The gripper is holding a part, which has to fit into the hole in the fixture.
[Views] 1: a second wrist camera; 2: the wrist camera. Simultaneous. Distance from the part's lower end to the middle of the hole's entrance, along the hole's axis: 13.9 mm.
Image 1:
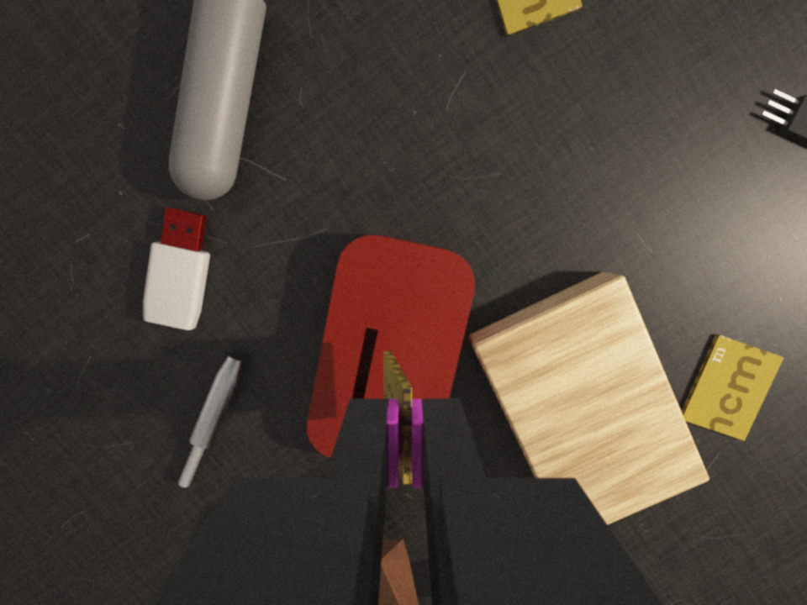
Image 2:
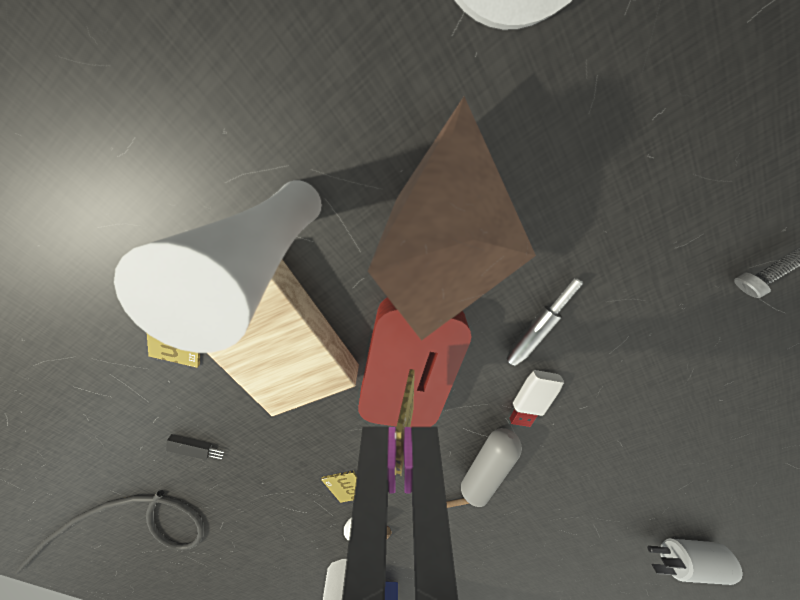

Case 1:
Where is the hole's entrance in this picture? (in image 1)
(364, 367)

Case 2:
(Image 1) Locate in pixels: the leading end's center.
(387, 390)

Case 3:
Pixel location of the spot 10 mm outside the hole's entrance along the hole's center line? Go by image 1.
(361, 376)

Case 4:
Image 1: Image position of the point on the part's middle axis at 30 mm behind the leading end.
(405, 433)

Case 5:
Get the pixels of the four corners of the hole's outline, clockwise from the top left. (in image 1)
(365, 327), (378, 330), (362, 406), (350, 404)

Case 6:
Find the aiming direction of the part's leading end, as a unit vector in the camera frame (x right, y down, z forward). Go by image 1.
[-0.18, -0.18, 0.97]

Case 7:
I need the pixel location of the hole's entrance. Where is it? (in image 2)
(426, 372)

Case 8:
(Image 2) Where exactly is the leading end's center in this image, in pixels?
(411, 389)

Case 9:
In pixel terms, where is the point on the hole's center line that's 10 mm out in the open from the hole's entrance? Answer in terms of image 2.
(428, 388)

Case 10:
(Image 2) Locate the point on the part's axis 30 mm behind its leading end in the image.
(399, 450)

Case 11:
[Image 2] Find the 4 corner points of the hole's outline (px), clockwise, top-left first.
(429, 351), (438, 352), (424, 391), (416, 390)

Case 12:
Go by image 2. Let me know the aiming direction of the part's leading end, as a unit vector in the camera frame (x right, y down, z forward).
[0.18, -0.47, 0.86]

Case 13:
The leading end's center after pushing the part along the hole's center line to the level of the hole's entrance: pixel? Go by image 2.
(410, 367)

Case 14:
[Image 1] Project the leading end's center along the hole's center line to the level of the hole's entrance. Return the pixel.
(388, 376)

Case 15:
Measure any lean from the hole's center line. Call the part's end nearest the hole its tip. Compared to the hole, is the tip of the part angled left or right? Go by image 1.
Left.

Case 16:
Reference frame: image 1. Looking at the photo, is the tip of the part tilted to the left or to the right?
To the left.

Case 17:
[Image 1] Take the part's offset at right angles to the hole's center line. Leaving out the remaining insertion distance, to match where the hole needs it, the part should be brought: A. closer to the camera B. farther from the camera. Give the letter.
A

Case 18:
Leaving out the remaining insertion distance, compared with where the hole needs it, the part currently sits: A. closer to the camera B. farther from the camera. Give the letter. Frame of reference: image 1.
B

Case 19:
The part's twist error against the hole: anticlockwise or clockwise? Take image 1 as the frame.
The twist error is anticlockwise.

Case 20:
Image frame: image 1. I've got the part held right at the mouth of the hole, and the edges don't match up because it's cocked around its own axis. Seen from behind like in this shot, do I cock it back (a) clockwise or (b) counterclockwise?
a

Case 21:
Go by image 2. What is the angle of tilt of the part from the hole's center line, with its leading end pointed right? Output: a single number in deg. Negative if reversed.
10

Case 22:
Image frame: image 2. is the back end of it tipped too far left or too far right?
left
